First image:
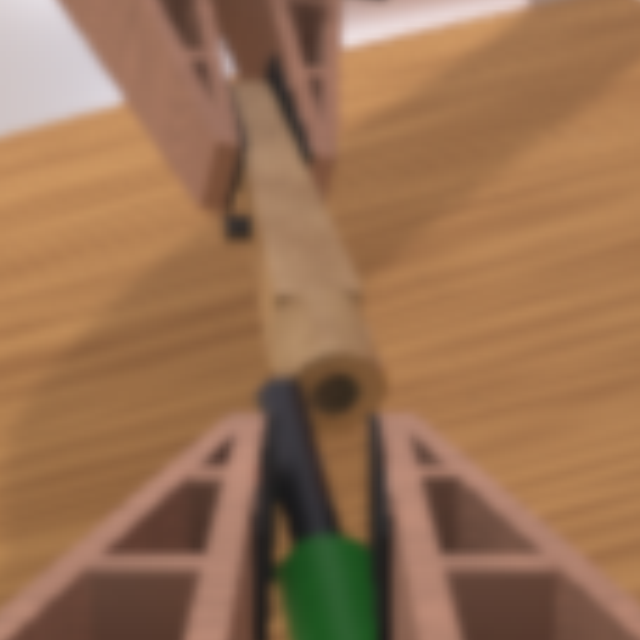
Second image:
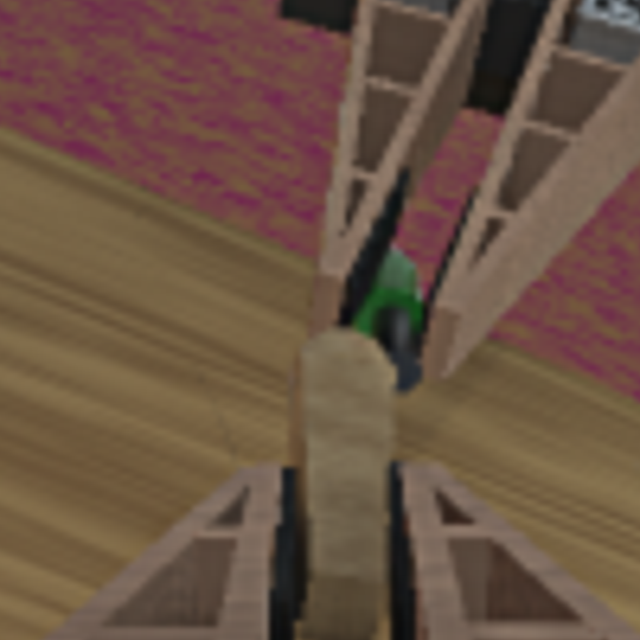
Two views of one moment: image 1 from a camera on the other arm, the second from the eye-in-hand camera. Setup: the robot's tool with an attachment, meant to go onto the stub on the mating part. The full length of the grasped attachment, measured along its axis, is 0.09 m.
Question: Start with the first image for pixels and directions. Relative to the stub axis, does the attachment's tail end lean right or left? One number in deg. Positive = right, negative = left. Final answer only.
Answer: 0.0
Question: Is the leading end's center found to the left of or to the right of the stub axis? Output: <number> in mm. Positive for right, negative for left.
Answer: 7.7
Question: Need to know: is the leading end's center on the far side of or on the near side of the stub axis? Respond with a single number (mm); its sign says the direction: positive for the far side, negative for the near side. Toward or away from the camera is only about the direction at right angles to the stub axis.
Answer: 4.3
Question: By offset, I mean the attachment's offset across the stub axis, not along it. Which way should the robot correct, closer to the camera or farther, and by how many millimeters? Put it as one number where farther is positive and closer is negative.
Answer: -4.3 mm
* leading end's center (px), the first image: [335, 395]
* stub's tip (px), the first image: [279, 396]
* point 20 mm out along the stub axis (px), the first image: [258, 311]
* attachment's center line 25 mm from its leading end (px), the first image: [305, 293]
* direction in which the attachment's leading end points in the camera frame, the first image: [0.19, 0.64, -0.75]
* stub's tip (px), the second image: [398, 371]
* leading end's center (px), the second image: [340, 378]
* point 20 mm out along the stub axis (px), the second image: [404, 407]
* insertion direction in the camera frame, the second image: [-0.04, -0.31, 0.95]
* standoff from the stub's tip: 1.9 mm
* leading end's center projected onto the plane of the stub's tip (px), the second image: [340, 375]
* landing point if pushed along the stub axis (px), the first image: [338, 403]
